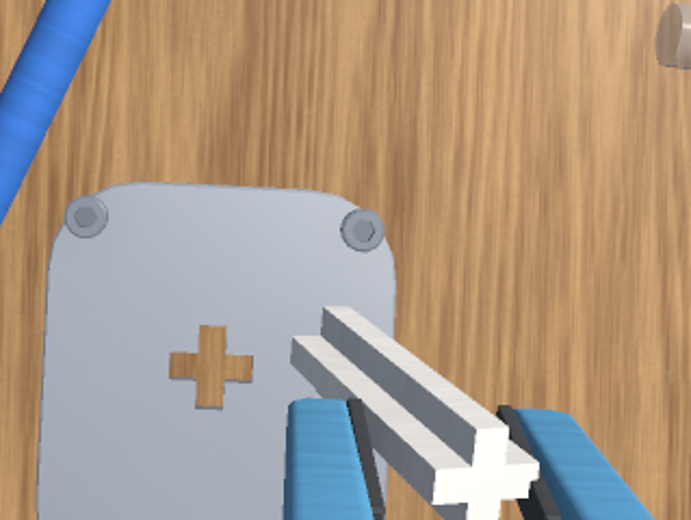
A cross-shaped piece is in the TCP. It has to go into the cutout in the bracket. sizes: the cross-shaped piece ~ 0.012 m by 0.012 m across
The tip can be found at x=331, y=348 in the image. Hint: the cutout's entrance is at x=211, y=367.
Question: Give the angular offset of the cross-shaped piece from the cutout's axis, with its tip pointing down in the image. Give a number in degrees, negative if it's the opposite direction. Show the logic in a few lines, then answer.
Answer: Tip at x=331, y=348
30 mm back along its center line: x=436, y=439
If it were straight, that would be at x=362, y=395
The difference has a component of 47.9 px down in the image
At about 9.06 px/mm, that's 47.9 / 9.06 = 5.3 mm
Its rear end leans asin(5.3 / 30) = 10° that way, so its tip points up in the image
=> -10
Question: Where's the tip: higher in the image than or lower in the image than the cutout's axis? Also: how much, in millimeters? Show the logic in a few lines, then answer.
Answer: Tip at x=331, y=348, cutout at x=211, y=367
Gap along the axis ≈ 10.2 mm
Pushed straight in, it lands at x=324, y=336
Its miss has a component of 31.1 px up in the image
Scale that way ≈ 6.86 px/mm
Offset = 31.1 / 6.86 = 4.5 mm
=> Higher, 4.5 mm
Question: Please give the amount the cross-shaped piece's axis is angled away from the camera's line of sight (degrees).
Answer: 30°
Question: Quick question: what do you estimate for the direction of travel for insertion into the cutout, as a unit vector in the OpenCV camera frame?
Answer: [0.00, 0.01, 1.00]
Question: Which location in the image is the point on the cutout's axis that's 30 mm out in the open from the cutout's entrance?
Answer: x=211, y=415
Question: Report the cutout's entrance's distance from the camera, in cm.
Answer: 16.5 cm
